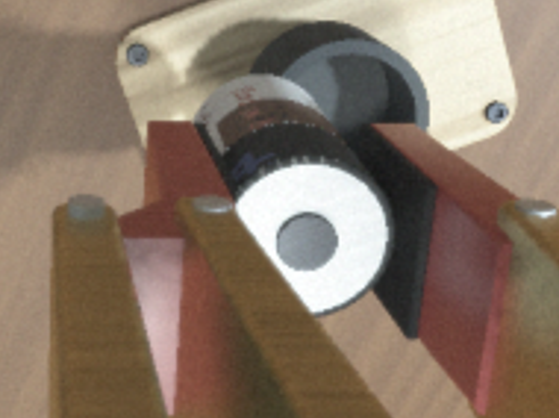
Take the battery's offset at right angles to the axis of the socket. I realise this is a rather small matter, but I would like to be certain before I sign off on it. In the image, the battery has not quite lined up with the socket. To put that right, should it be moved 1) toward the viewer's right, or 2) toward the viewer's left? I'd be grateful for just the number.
1
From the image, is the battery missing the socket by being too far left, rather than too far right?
Yes
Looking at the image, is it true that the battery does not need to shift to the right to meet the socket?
No
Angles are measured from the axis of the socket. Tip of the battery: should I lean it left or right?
Left.
